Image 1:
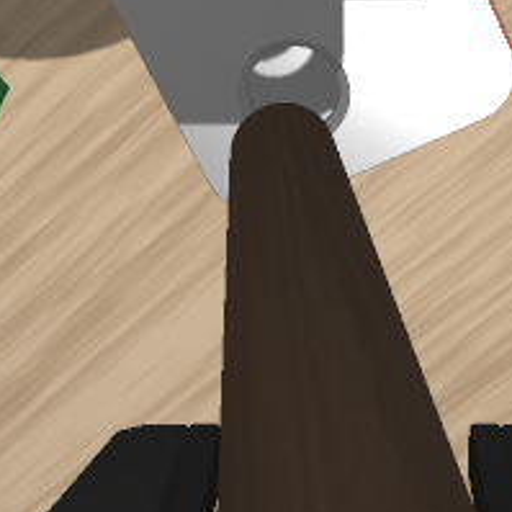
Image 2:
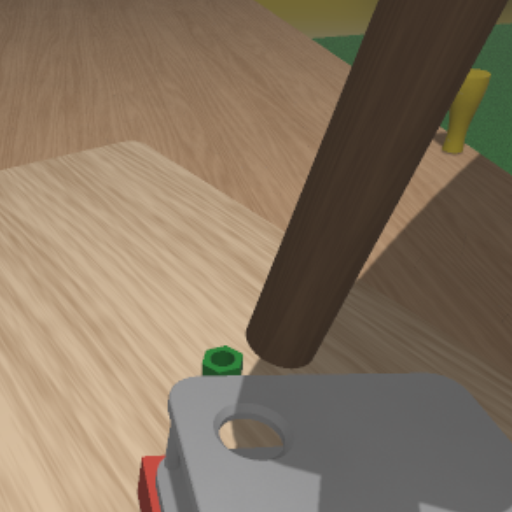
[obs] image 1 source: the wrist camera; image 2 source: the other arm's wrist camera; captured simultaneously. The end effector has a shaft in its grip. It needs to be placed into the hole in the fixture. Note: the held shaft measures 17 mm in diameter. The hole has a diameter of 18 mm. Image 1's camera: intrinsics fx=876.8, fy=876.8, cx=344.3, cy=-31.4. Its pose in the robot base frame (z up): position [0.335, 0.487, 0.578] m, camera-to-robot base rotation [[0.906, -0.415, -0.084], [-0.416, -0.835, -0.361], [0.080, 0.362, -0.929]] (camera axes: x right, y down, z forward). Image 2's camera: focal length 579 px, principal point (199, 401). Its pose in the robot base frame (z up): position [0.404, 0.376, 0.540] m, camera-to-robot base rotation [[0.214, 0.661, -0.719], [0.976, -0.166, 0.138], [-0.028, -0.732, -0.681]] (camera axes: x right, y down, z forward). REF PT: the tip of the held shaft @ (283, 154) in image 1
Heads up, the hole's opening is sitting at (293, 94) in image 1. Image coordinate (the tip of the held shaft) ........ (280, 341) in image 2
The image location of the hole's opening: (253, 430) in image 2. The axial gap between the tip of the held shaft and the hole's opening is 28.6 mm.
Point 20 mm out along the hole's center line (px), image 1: (287, 133)
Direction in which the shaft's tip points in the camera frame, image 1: [-0.12, -0.09, 0.99]
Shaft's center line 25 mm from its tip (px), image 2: (322, 253)
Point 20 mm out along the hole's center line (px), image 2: (271, 371)
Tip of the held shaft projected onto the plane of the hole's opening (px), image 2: (253, 430)
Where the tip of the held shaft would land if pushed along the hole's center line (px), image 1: (293, 94)

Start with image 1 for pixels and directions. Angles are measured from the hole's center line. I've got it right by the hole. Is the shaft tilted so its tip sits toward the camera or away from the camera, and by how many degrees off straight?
Tip away from the camera, 7.4°

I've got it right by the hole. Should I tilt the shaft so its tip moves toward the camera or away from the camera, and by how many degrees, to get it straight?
Tip toward the camera, 7.4°

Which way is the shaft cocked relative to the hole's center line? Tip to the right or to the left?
Left

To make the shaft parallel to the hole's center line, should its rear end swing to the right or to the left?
Left
